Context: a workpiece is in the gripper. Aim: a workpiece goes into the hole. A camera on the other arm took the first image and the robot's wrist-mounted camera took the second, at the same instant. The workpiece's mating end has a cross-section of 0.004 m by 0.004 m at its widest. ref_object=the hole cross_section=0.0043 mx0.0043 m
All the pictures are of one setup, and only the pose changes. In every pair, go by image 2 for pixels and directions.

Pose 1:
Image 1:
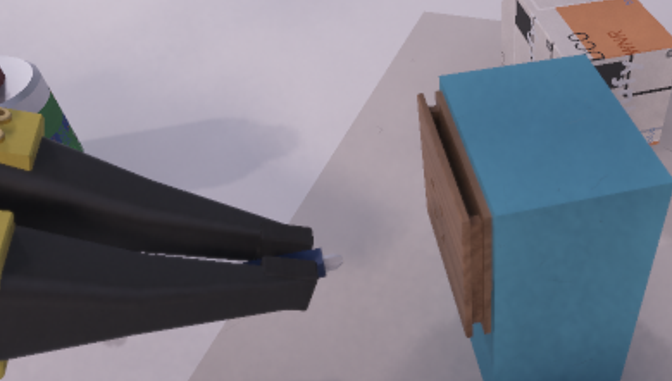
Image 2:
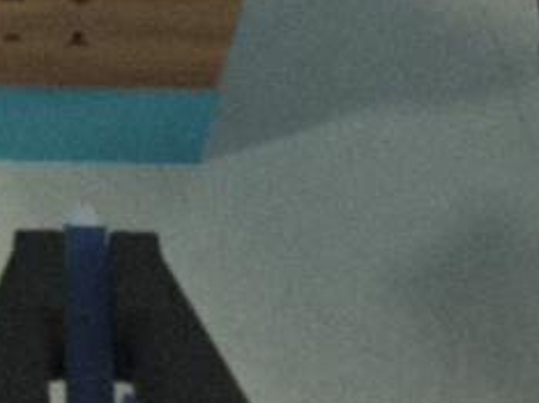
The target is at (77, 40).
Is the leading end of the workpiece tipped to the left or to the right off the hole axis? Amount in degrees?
0°
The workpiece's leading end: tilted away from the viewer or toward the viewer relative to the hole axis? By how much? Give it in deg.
0°
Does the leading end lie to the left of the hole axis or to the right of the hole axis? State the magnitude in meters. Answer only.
0.0000 m
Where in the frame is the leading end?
(82, 199)

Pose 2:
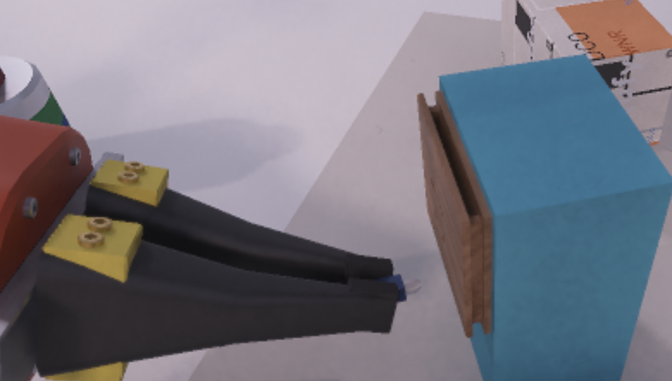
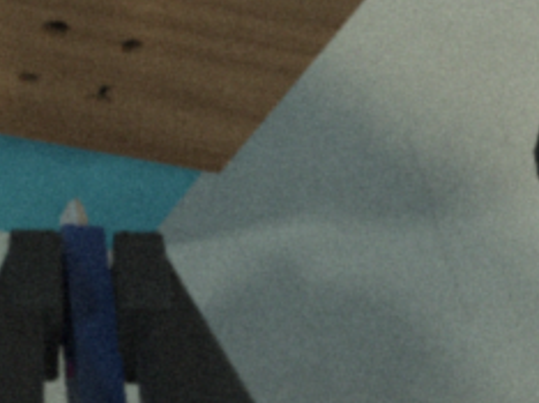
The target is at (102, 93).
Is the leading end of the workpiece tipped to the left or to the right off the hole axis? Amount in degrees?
Left, 3°
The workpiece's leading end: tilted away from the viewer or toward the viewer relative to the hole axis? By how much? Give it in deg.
Toward, 1°
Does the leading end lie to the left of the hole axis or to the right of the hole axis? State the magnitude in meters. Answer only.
Left, 0.0052 m
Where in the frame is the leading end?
(74, 201)

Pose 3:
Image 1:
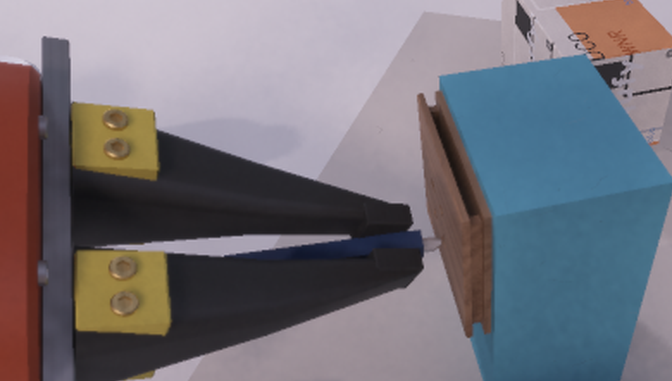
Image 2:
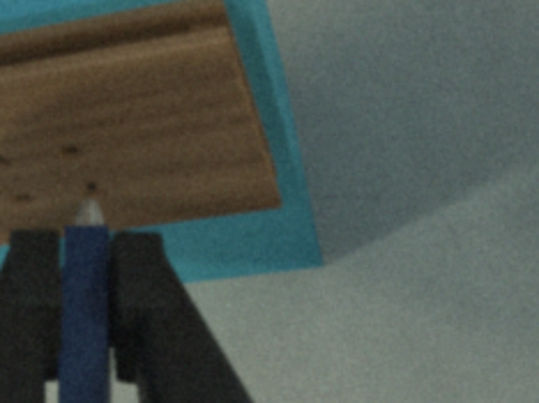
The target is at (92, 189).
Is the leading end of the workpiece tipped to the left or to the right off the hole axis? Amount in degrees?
Right, 3°
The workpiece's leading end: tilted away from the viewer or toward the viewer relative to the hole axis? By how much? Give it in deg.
Away, 1°
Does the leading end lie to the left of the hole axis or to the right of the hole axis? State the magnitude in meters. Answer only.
Left, 0.0006 m
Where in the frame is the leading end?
(89, 200)

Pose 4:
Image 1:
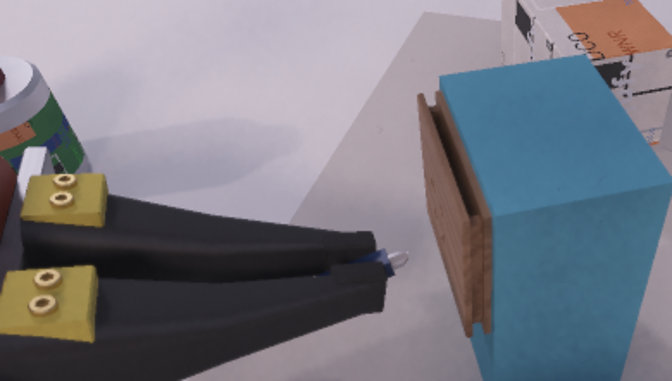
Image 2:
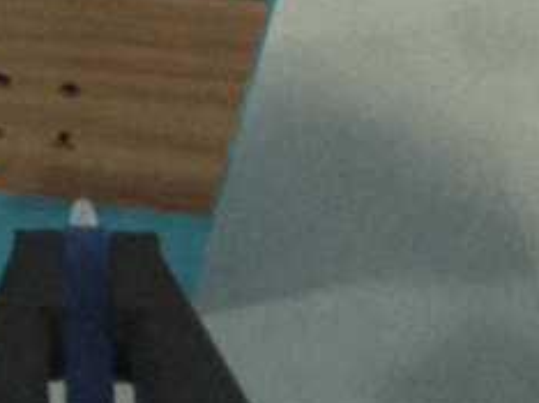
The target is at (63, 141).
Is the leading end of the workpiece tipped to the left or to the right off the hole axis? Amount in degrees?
Left, 4°
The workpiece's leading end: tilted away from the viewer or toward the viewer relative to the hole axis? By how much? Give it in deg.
Toward, 12°
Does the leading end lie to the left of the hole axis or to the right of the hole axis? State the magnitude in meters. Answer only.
Right, 0.0035 m
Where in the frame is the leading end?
(82, 199)

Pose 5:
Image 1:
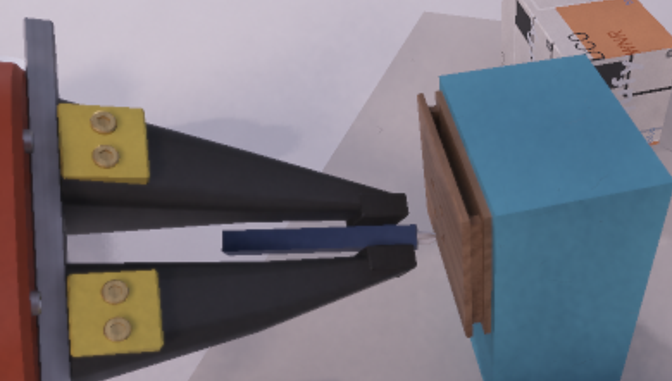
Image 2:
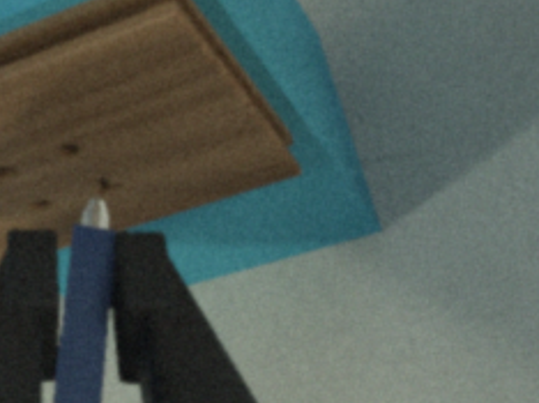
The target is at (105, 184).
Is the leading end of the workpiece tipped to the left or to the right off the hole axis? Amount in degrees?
Right, 11°
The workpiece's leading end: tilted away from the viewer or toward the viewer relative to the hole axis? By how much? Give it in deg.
Toward, 5°
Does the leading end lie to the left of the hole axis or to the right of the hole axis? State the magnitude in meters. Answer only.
Left, 0.0014 m
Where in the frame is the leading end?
(97, 199)
